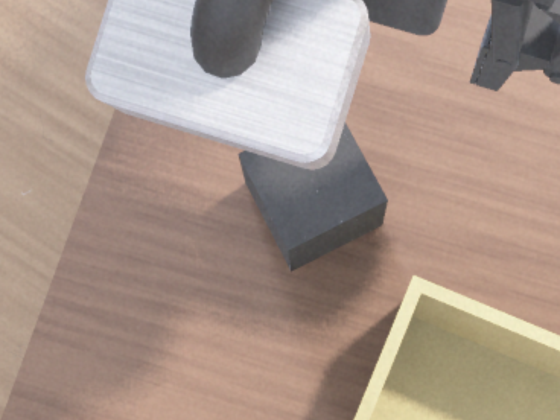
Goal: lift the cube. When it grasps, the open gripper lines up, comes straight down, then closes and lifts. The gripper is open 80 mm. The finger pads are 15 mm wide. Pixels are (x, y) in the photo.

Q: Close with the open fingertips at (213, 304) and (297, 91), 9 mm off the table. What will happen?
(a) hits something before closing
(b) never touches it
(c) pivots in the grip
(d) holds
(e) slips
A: e
